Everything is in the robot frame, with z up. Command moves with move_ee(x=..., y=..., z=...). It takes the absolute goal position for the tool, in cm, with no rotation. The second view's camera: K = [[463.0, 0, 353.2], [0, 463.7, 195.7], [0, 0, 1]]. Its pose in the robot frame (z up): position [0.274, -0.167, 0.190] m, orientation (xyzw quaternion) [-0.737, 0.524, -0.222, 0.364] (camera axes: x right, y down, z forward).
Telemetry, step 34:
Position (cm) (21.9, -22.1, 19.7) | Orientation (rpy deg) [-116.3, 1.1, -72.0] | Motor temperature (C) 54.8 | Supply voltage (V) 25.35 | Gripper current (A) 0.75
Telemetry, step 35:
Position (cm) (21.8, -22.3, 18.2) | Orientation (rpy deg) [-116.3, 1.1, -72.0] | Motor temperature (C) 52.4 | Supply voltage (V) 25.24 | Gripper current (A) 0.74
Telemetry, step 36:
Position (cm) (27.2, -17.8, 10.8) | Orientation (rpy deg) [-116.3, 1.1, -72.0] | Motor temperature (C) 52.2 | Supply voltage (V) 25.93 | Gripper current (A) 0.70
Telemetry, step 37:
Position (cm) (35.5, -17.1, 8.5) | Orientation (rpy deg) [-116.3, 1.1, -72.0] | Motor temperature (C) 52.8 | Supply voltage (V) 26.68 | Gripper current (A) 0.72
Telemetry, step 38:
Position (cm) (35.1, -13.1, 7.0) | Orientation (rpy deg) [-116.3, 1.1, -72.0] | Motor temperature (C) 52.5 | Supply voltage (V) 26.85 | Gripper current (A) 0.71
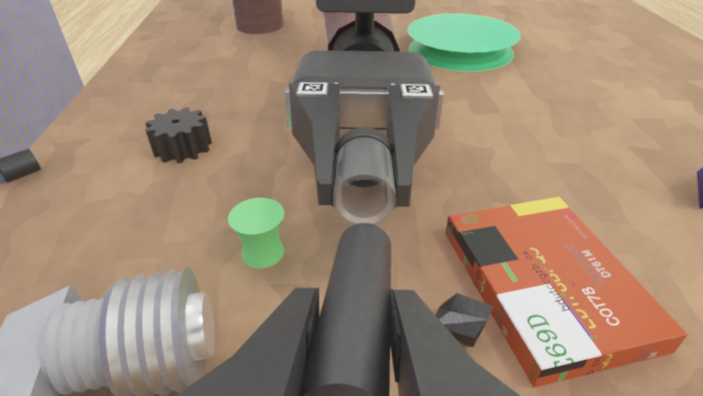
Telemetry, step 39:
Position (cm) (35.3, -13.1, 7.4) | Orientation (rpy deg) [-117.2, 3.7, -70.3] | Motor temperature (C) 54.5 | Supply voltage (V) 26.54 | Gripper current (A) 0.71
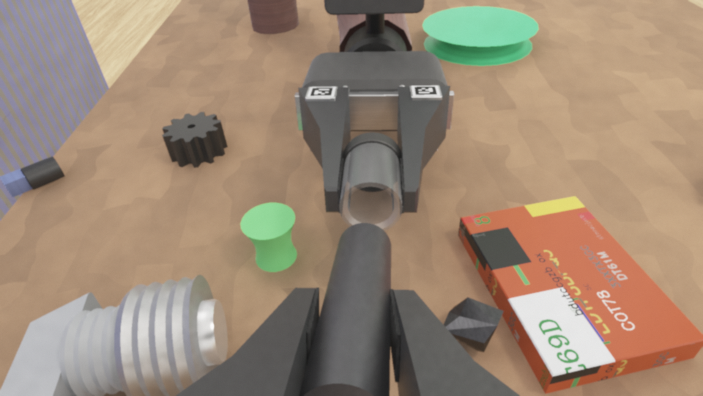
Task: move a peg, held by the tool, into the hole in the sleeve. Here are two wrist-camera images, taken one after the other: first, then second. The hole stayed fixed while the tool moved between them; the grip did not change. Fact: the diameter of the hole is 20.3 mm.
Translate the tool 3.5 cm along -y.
move_ee(x=35.3, y=-16.6, z=7.4)
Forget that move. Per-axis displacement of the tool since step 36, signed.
(8.1, 4.7, -3.4)
